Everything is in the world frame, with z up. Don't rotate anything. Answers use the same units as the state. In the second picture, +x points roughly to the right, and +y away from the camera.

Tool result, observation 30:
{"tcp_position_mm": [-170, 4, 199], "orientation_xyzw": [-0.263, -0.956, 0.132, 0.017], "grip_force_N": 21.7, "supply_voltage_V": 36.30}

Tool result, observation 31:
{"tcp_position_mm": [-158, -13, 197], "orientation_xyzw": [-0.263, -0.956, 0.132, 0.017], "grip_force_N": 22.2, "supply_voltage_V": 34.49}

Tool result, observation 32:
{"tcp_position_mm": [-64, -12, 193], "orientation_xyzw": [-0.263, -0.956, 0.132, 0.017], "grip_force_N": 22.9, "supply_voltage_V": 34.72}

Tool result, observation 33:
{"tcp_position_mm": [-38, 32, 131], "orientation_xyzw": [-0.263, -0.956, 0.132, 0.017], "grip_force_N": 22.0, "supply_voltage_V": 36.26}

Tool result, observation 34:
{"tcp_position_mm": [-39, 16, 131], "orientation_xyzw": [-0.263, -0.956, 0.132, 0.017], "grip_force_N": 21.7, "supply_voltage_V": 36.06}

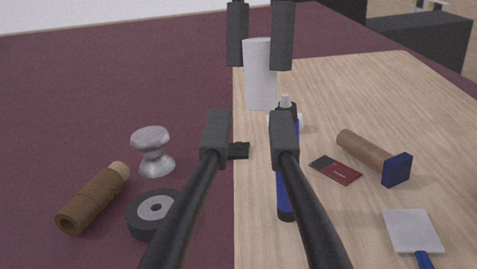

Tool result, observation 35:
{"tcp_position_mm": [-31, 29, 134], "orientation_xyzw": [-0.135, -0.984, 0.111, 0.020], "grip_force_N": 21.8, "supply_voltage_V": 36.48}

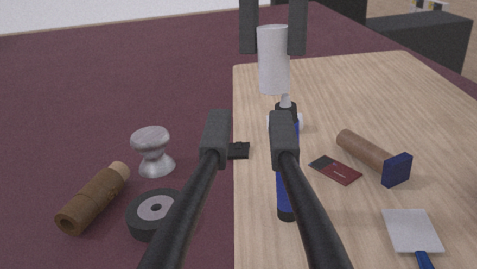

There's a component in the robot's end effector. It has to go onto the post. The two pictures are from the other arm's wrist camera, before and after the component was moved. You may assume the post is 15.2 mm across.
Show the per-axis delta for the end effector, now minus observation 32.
[33, 41, -59]
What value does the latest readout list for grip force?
21.8 N
